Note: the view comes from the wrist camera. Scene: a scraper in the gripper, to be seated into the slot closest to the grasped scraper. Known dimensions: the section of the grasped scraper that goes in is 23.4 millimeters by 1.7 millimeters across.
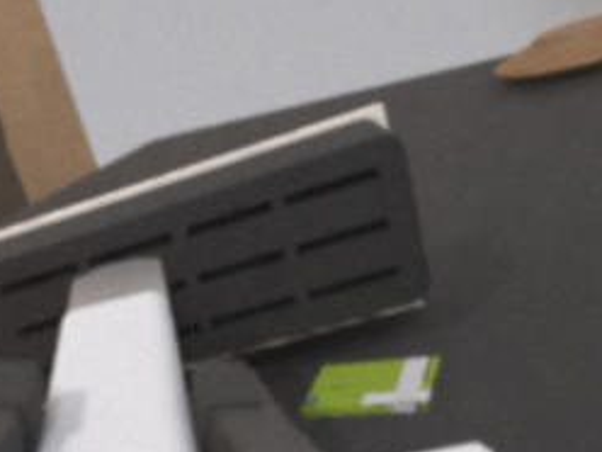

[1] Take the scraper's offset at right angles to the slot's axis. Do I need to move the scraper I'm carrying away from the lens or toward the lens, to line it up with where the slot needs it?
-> I need to move it toward the lens.
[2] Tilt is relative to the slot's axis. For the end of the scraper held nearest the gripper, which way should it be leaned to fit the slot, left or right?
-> left
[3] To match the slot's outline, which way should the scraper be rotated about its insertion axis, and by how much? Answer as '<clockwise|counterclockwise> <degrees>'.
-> counterclockwise 4.8
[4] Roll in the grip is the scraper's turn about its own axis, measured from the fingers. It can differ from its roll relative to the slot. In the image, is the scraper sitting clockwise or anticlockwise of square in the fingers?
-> anticlockwise
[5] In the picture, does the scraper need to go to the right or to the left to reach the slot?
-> It needs to go to the right.
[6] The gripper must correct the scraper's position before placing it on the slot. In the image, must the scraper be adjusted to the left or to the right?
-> To the right
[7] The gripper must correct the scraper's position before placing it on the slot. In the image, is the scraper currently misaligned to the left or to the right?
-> To the left
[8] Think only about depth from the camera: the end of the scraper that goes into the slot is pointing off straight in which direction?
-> Away from the camera
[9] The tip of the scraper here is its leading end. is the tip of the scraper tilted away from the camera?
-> yes
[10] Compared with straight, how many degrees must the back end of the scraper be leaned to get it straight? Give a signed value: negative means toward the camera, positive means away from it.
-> +3.7°
